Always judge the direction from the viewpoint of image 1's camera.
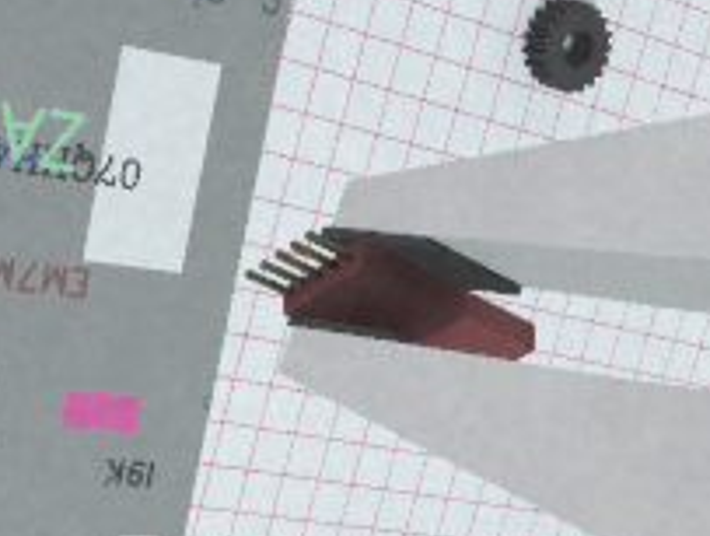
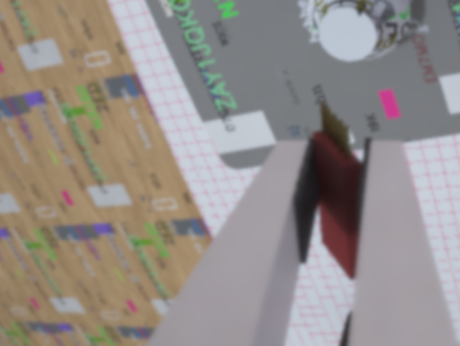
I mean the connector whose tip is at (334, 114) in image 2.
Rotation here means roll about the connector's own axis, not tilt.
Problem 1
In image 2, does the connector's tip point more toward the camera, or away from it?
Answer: Toward

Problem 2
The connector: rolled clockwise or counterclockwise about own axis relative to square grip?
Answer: Counterclockwise
